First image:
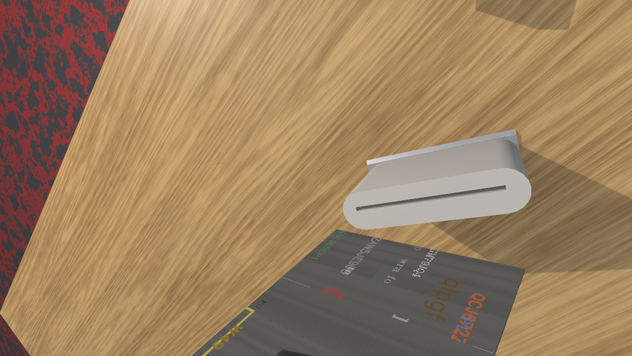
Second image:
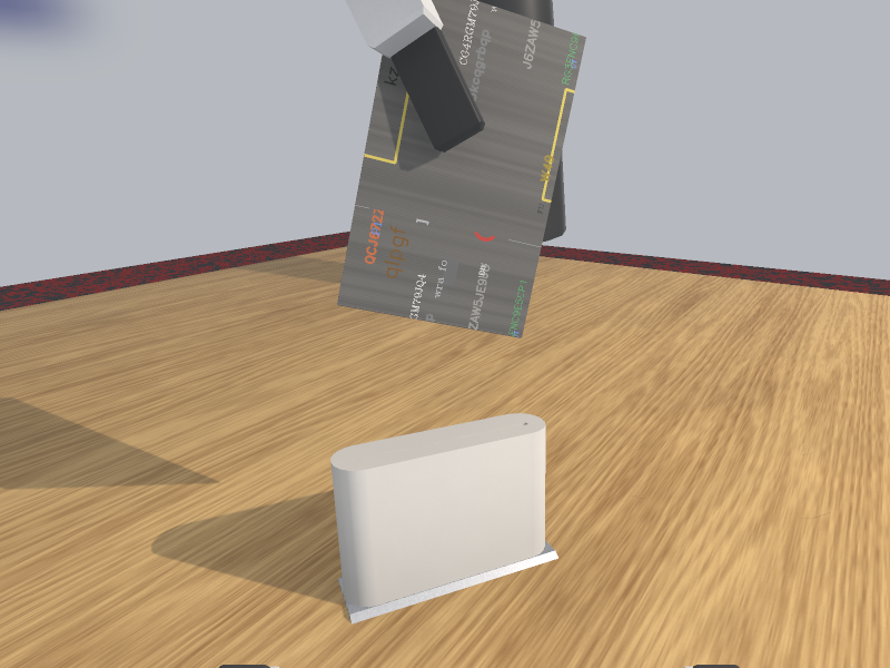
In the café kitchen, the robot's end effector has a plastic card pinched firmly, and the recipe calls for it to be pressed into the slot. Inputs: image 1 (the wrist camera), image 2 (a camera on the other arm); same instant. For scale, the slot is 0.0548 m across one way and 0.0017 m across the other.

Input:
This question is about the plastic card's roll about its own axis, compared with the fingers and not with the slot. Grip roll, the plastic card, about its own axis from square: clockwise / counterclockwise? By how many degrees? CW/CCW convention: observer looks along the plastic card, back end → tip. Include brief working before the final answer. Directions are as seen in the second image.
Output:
Across its tip, its midline runs from [342, 306] to [516, 337]
Square in the fingers, that would run from [350, 304] to [522, 342]
So it's rolled about 27° counterclockwise
So: 27° counterclockwise

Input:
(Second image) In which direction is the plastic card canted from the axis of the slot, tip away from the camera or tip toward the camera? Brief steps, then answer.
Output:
If it were straight, the plastic card would be seen about 77° from end-on
It's seen about 85° from end-on
Its back end leans 85 - 77 = 8° away from the camera, so its tip points toward the camera
So: Toward

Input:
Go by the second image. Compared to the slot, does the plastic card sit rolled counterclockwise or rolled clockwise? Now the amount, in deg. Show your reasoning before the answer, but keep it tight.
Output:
Across its tip, its midline runs from [342, 306] to [516, 337]
Matched to the slot, that would run from [344, 307] to [510, 335]
So it's rolled about 10° clockwise
So: 10° clockwise

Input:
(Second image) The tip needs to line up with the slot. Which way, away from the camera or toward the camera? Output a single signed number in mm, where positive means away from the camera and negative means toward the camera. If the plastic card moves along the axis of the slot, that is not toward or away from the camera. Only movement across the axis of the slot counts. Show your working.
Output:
The second image: tip at [433, 322], slot at [447, 440]
The first image: tip at [415, 246], slot at [423, 199]
Let g be the gap along the axis, d the offset away from the second image's camera, and s the offset to the right in the second image
s ≈ -2.6 mm
In the second image it looks 32.7 mm out along the axis: 0.91 g + 0.42 d = 32.7
In the first image it looks 13.2 mm out along the axis: 0.4 g + 0.9 d + 0.18 s = 13.2
Solving: g = 36.4 mm, d = -1.0 mm
So: 1.0

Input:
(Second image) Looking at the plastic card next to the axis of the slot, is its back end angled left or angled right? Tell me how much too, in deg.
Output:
14° right

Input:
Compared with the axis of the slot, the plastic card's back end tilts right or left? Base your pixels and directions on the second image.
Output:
Right

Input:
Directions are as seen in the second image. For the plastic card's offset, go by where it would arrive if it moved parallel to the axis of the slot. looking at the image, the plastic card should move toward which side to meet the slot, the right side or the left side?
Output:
the right side

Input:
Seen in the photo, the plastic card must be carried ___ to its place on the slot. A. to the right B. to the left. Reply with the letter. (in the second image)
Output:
A
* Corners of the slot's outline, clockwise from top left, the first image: [357, 207], [503, 185], [504, 190], [358, 210]
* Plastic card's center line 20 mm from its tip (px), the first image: [380, 290]
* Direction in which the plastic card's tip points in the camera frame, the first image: [0.61, -0.39, 0.69]
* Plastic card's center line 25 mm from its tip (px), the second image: [450, 234]
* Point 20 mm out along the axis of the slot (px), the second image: [444, 376]
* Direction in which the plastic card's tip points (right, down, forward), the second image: [-0.20, 0.98, 0.10]
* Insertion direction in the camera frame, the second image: [0.04, 0.97, 0.24]
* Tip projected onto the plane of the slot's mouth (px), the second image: [438, 441]
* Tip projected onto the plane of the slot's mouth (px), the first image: [431, 198]

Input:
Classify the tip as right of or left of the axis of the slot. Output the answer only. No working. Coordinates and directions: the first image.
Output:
Right

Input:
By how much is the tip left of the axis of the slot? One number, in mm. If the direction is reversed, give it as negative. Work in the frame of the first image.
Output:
-2.4
